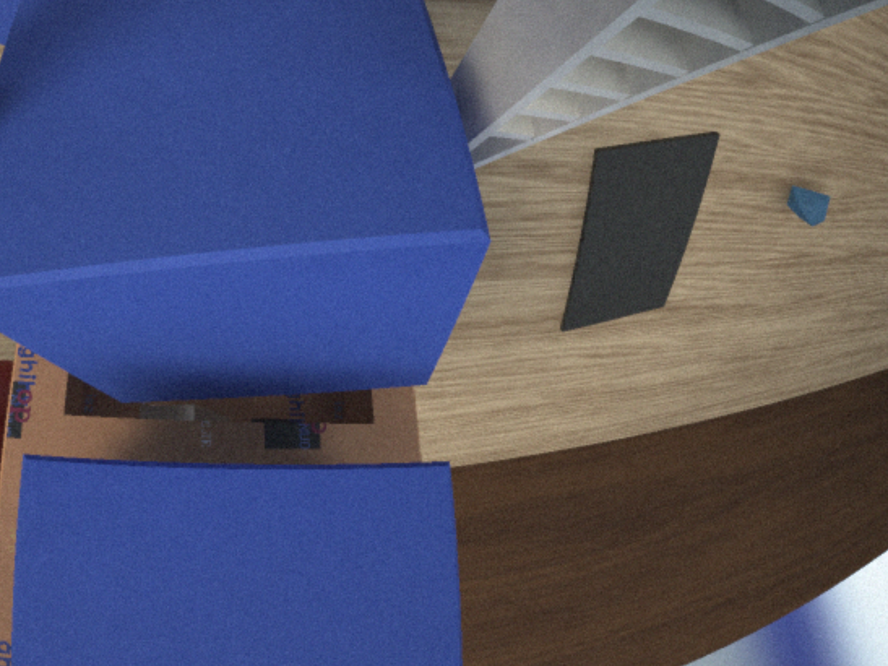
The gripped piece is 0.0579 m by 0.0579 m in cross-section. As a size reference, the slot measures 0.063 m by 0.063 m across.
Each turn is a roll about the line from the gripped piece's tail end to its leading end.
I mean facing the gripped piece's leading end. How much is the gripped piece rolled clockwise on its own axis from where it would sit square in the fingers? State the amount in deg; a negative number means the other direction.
0
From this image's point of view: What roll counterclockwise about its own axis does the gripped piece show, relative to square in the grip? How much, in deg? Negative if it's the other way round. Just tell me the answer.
0
